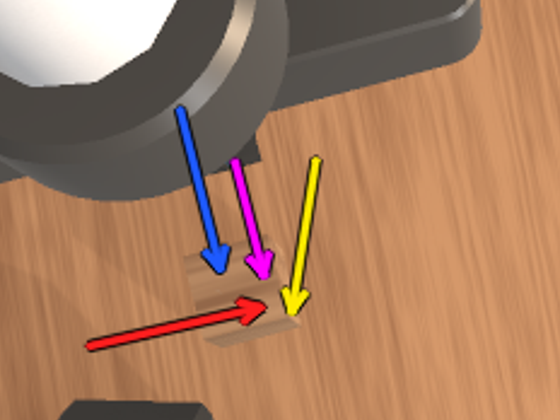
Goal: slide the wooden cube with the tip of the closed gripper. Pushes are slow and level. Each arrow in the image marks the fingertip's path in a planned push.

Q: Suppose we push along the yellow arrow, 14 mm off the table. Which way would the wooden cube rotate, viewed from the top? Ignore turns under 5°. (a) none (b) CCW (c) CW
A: c
